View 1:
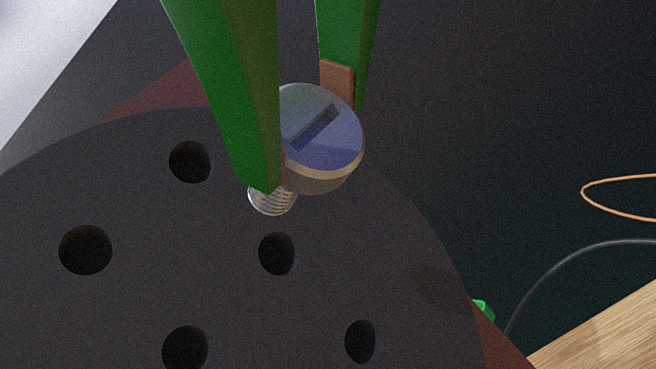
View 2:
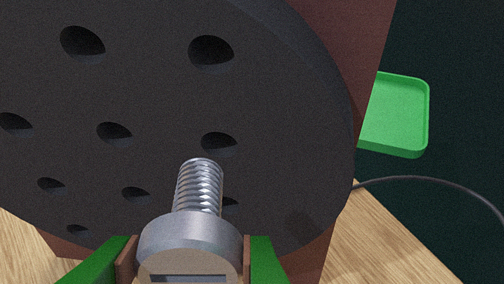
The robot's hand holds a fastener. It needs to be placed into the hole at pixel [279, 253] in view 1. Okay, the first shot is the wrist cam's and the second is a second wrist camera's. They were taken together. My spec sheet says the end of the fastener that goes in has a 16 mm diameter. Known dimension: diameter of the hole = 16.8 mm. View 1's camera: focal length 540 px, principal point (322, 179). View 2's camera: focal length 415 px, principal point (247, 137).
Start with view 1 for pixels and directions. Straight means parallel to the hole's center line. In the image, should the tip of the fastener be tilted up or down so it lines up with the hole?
up
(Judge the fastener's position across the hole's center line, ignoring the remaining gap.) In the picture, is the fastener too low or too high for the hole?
It's too high in the picture.
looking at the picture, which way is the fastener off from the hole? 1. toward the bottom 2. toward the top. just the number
2
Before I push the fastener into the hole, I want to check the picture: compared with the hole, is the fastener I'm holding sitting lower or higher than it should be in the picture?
higher
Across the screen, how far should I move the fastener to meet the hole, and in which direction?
14 mm to the right
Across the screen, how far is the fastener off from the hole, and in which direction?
14 mm to the left
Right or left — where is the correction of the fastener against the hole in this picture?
Right
